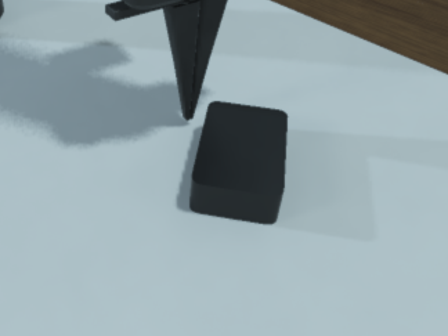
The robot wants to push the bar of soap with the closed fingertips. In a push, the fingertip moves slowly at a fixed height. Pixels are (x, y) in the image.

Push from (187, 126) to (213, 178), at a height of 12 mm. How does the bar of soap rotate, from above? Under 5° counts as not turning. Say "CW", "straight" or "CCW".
CCW
